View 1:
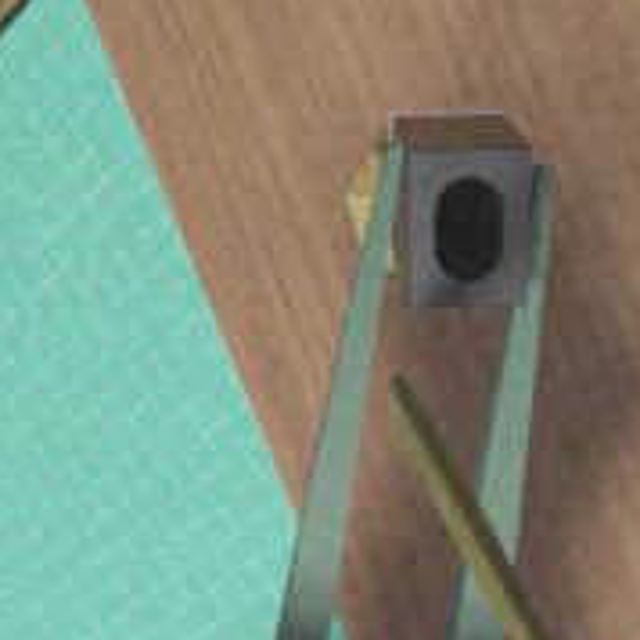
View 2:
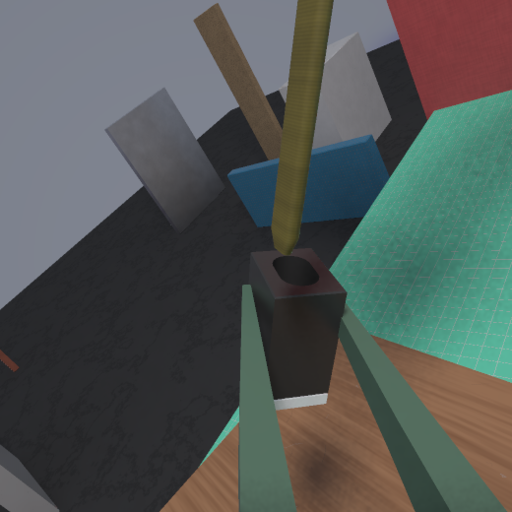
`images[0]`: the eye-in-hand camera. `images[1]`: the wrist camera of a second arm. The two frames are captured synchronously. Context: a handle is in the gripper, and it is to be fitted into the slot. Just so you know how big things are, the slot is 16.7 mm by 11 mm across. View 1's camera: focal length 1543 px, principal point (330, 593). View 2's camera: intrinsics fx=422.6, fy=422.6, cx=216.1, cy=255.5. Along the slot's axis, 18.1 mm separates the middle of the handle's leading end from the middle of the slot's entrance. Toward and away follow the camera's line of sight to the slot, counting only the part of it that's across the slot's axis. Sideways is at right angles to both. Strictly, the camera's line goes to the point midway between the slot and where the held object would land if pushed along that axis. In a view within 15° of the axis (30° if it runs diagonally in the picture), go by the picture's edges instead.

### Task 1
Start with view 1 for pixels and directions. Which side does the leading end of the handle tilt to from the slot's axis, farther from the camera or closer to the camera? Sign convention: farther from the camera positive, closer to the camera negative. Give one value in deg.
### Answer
3

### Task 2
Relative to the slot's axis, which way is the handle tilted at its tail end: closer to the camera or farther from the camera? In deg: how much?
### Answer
Closer, 3°

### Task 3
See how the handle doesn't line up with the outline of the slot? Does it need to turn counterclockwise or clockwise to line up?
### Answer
clockwise

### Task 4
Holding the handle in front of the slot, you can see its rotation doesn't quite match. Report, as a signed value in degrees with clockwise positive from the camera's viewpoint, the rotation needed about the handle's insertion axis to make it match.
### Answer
+9 degrees

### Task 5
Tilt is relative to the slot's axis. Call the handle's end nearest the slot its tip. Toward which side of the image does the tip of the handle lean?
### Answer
Left

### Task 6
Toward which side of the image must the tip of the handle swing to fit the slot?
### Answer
Right

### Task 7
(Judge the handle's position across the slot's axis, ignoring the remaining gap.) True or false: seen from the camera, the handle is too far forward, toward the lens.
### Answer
False

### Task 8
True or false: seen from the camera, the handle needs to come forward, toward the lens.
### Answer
True
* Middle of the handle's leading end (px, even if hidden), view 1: (398, 396)
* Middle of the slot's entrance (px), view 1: (468, 229)
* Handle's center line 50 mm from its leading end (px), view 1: (449, 489)
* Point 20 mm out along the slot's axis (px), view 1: (483, 258)
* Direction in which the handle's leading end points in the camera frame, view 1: [-0.09, -0.35, 0.93]
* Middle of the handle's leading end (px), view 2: (282, 250)
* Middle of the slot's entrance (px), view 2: (295, 269)
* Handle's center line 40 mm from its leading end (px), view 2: (310, 37)
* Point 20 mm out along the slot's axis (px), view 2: (303, 202)
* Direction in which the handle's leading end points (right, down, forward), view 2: [-0.06, 0.92, 0.40]
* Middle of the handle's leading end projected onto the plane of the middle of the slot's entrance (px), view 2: (275, 319)
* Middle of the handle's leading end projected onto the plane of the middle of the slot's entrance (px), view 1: (390, 362)

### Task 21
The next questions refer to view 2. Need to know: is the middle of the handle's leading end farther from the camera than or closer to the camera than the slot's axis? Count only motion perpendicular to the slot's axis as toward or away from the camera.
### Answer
Closer

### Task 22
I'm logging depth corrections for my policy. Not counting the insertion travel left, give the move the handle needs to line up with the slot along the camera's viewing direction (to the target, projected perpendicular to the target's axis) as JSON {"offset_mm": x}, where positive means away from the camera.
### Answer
{"offset_mm": 24.4}

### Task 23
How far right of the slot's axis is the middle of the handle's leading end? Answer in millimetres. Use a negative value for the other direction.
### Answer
-3.5

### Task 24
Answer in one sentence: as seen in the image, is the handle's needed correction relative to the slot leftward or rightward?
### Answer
Its needed correction is rightward.
